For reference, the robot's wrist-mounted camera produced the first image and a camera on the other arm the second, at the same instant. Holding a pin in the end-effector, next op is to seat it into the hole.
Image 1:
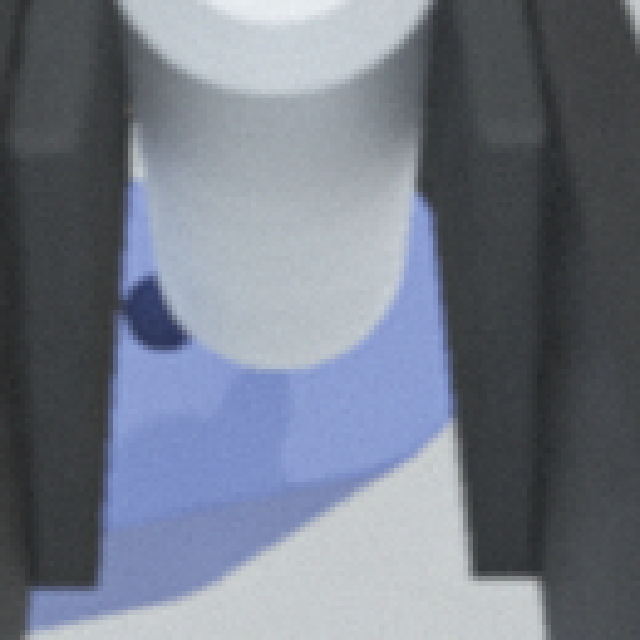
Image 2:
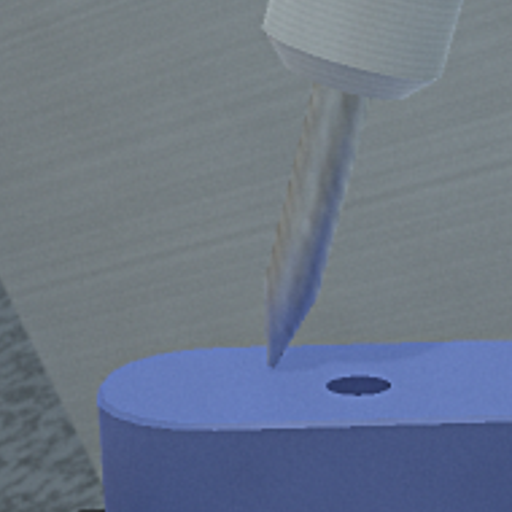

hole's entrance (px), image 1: [162, 312]
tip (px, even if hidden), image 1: [281, 357]
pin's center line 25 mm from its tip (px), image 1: [279, 235]
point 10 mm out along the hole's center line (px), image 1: [206, 267]
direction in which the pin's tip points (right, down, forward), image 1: [-0.01, 0.43, 0.90]
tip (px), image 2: [271, 365]
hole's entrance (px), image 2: [358, 385]
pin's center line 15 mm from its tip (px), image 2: [322, 167]
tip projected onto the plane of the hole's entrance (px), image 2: [271, 372]
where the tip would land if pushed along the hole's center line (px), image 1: [279, 359]
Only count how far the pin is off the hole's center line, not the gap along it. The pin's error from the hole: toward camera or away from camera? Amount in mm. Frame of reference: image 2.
Away from camera, 3.7 mm.
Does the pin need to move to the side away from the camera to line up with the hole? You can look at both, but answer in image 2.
No
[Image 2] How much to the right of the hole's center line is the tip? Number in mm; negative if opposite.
-6.2
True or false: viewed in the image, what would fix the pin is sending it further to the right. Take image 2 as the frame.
True
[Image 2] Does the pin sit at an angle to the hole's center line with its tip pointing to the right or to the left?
left
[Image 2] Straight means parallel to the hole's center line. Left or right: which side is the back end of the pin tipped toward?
Right
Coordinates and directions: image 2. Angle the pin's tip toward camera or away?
toward
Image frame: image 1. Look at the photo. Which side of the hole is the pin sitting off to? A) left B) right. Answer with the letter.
B
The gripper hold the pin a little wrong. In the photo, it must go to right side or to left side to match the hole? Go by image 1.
Left side
